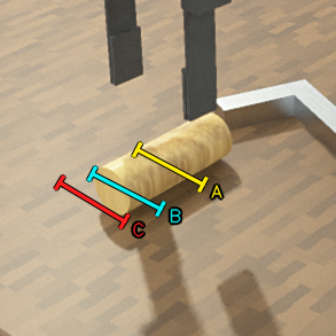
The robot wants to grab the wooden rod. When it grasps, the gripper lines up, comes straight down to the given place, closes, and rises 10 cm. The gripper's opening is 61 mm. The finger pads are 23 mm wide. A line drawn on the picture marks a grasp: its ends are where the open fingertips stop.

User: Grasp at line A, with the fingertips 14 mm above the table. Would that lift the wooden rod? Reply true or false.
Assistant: true
